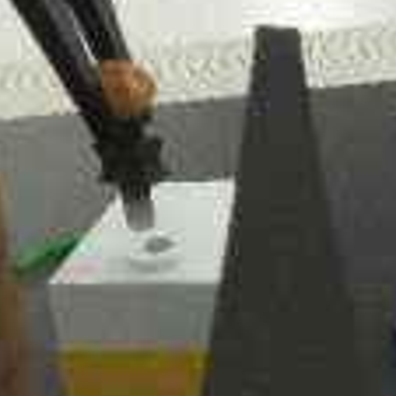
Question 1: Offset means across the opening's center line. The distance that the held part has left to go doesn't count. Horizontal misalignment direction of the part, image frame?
left
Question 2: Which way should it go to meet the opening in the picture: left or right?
Right
